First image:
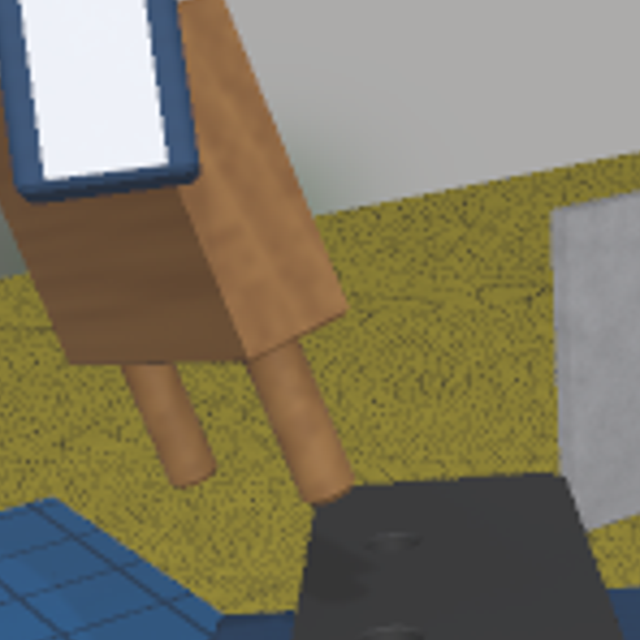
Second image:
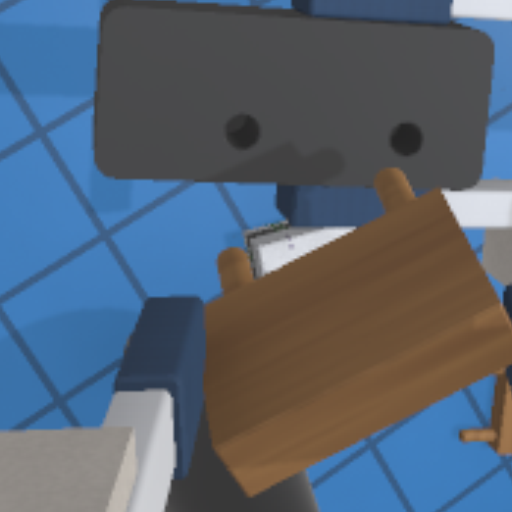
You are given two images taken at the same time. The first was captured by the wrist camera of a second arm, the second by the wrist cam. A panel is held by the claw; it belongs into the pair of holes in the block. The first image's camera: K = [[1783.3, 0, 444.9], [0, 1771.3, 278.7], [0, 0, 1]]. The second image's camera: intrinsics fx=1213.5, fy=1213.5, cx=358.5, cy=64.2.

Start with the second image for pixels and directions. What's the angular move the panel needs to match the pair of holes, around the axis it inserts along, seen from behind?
33 degrees clockwise

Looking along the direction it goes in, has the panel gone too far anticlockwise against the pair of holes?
Yes

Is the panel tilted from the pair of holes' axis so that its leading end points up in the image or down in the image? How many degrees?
up, 17 degrees

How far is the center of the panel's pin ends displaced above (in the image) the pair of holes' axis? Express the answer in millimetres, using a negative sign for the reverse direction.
-10.1

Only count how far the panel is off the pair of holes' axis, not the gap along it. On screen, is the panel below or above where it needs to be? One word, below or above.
below

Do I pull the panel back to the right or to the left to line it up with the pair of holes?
right

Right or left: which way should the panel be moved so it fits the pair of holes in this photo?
right

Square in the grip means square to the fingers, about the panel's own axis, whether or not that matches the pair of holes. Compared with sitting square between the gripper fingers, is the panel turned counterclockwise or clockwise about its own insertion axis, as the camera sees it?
Counterclockwise
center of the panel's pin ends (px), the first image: (259, 487)
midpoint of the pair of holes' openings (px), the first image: (391, 586)
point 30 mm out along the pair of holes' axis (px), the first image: (365, 226)
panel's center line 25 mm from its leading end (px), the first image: (142, 211)
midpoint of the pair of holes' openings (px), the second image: (325, 136)
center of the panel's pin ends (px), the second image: (310, 218)
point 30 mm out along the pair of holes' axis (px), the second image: (373, 182)
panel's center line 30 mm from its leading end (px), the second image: (356, 352)
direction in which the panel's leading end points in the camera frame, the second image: [-0.22, -0.43, 0.88]
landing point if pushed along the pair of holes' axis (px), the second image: (299, 204)
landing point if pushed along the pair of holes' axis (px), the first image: (267, 583)
